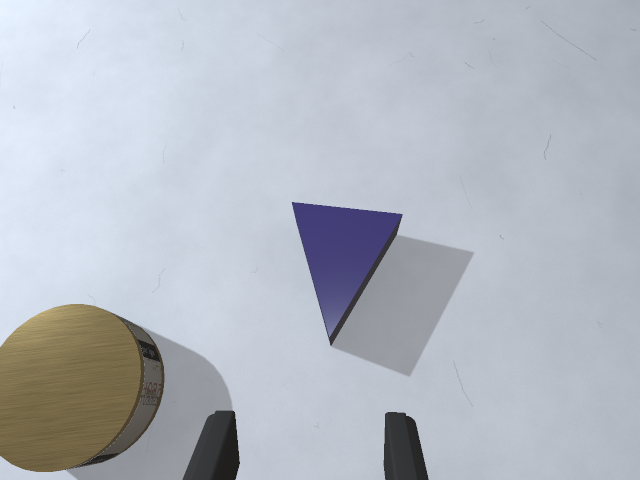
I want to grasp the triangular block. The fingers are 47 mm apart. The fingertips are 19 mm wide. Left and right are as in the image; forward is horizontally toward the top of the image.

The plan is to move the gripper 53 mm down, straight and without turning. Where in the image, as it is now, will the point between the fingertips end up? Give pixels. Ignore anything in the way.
[318, 433]

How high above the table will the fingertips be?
69 mm

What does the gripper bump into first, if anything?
Nothing

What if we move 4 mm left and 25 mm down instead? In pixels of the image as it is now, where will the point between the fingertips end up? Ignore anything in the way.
[304, 435]

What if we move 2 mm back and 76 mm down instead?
[320, 437]

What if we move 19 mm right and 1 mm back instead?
[370, 441]

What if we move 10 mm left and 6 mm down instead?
[282, 437]

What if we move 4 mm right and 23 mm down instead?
[325, 436]

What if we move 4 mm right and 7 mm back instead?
[322, 461]

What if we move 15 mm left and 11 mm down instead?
[268, 437]
